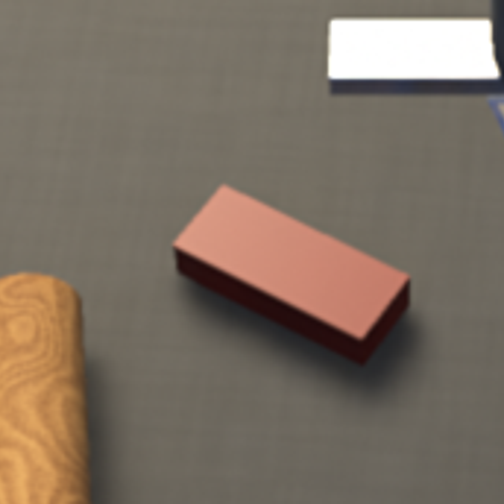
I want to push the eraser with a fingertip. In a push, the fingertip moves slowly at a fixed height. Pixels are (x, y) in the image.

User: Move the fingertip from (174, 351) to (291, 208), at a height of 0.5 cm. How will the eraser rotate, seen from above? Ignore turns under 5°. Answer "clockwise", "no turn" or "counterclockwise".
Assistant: clockwise
